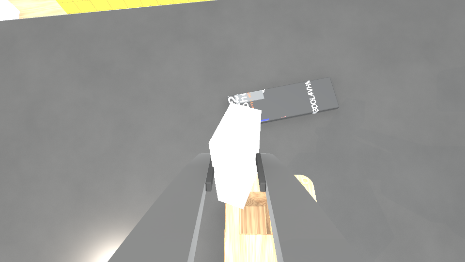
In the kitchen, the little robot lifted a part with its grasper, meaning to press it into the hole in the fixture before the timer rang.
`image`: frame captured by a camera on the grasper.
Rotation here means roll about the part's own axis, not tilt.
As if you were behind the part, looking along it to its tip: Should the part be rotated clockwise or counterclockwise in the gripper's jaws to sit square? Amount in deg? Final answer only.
Counterclockwise, 21°
